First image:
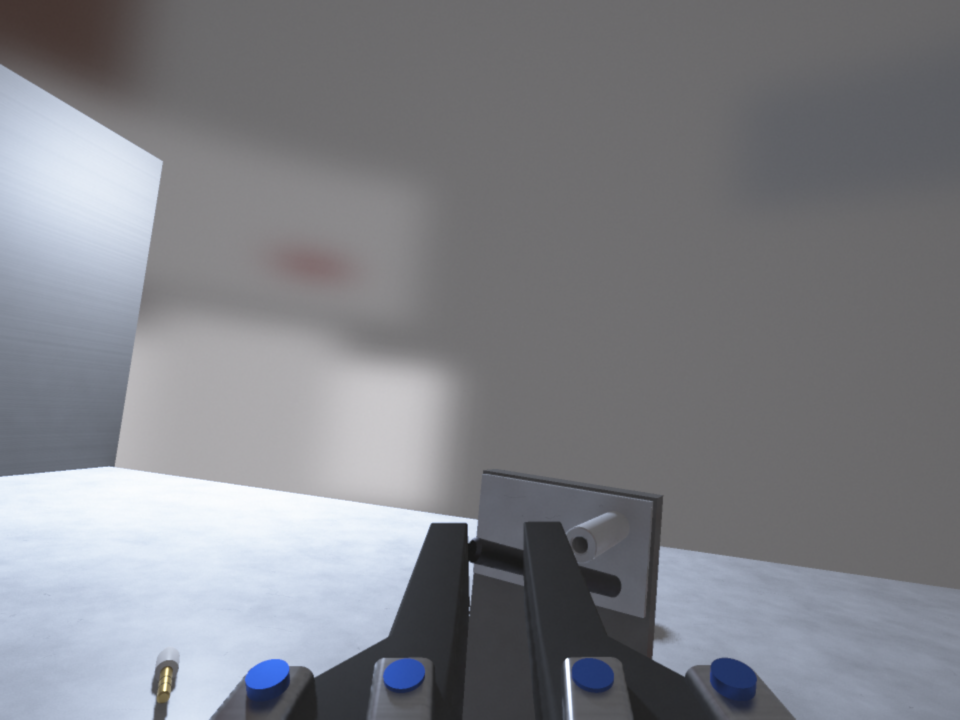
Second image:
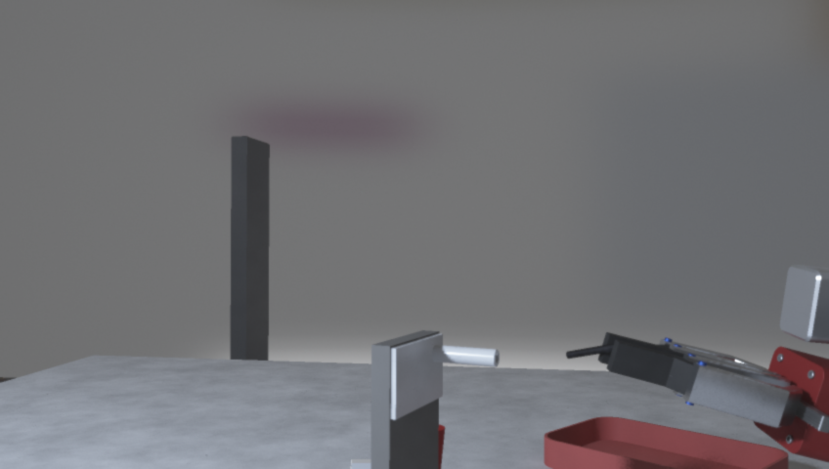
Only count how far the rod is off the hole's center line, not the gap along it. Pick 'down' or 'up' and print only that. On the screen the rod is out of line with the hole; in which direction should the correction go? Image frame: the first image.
up
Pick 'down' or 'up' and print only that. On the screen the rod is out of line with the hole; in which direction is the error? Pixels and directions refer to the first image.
down
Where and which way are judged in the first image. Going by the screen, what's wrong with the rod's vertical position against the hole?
It's low
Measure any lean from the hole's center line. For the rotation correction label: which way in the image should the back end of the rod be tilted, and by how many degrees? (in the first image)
Right, 26°
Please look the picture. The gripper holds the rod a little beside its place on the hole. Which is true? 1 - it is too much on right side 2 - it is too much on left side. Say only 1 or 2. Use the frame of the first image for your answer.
1
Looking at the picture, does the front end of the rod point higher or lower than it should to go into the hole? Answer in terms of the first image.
lower
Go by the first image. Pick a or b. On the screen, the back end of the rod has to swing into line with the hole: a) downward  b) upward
a
